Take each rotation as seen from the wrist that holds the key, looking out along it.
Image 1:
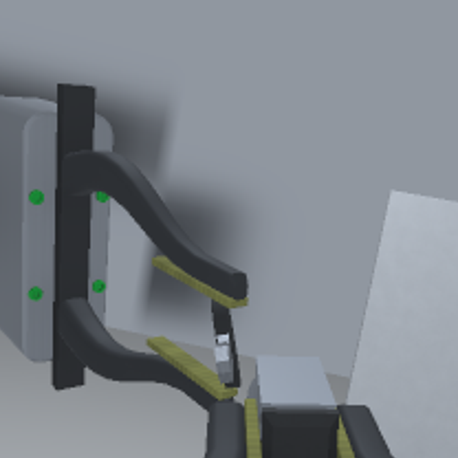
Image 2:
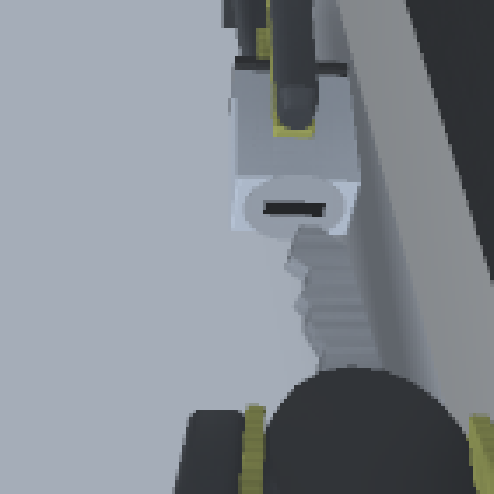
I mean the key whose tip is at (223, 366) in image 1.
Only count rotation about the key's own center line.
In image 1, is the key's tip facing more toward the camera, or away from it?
toward

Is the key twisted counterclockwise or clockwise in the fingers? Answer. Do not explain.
clockwise

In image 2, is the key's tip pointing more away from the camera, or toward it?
away
